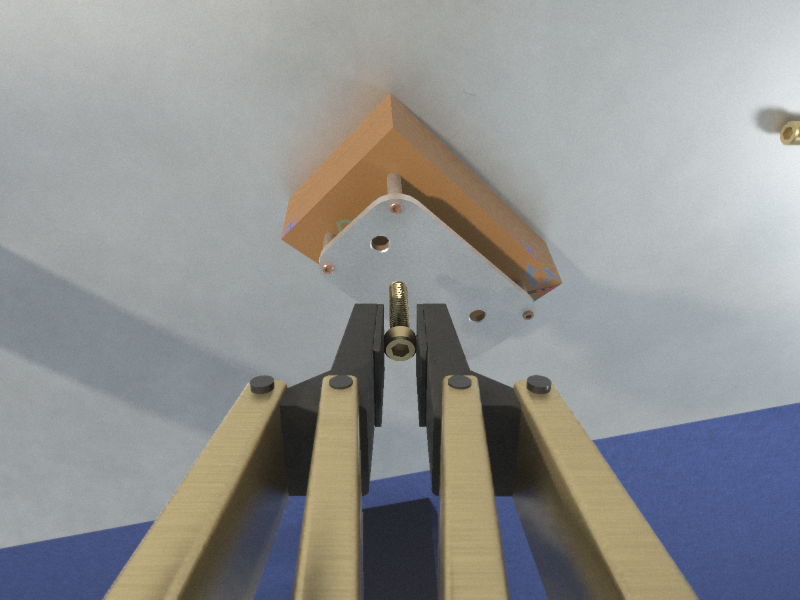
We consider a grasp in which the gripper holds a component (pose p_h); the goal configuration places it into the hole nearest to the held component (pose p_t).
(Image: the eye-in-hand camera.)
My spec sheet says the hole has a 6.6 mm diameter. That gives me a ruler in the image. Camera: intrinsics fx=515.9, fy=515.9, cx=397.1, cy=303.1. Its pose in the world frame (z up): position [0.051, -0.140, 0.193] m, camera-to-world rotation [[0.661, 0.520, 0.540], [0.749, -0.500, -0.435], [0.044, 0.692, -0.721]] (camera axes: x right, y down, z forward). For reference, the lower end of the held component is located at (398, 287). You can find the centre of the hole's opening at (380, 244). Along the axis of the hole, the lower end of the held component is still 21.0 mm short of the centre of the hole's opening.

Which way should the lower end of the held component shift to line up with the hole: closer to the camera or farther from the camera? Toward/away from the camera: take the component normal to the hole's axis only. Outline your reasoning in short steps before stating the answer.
Tip at (398, 287), hole at (380, 244)
Gap along the axis ≈ 21.0 mm
Pushed straight in, it lands at (395, 248)
Its miss has a component of 4.9 px farther from the camera
Scale that way ≈ 2.25 px/mm
Offset = 4.9 / 2.25 = 2.2 mm
=> Closer
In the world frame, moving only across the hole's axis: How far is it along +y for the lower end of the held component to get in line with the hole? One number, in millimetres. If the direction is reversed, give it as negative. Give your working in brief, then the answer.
Move right ≈ -5.3 mm, along [0.64, 0.77, 0.00]
Move farther from the camera ≈ -2.2 mm, along [0.77, -0.64, 0.00]
y: -5.3 × 0.77 + -2.2 × -0.64 = -2.7 mm
=> -2.7
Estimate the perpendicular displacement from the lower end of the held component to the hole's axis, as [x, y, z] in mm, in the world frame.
[-5.1, -2.6, 0.0]
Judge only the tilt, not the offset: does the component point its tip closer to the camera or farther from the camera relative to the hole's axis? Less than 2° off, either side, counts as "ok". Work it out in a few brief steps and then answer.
If it were straight, the component would be seen about 42° from end-on
It's seen about 34° from end-on
Its rear end leans 42 - 34 = 8° closer to the camera, so its tip points farther from the camera
=> Farther
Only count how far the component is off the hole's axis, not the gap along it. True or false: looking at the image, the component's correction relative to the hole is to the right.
False
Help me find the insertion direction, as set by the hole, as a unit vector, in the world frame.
[0.00, 0.00, -1.00]
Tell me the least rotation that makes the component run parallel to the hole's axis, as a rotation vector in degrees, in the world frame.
[4, 7, 0]
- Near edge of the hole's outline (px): (380, 236)
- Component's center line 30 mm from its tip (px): (400, 347)
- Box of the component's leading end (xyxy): [389, 280, 406, 295]
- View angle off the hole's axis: 37°
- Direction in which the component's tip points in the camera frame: [-0.02, -0.59, 0.81]
